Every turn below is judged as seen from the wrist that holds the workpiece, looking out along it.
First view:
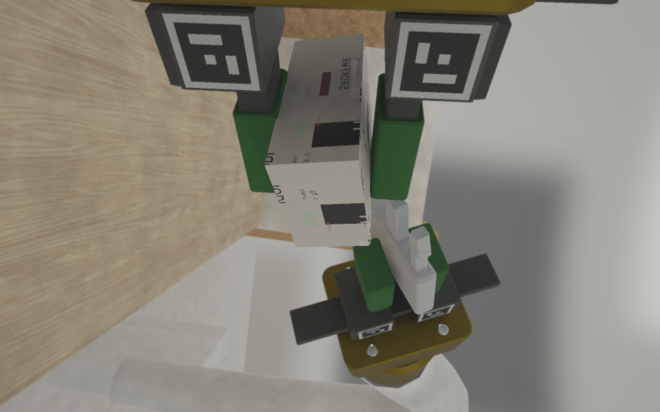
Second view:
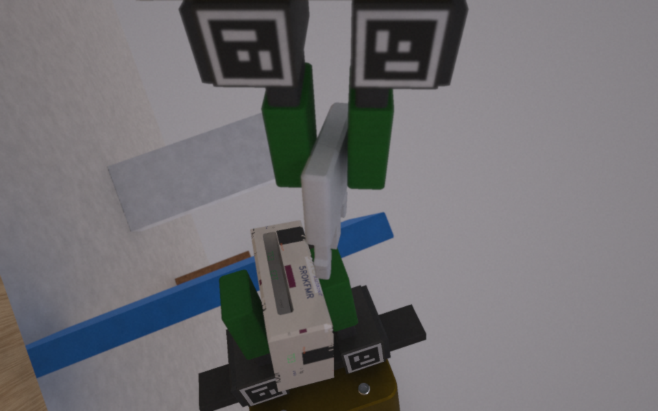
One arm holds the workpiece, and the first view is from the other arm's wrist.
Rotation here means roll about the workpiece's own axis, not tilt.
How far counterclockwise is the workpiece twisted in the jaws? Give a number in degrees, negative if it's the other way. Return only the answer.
-8
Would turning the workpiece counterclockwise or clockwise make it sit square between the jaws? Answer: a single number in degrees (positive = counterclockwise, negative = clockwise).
+8
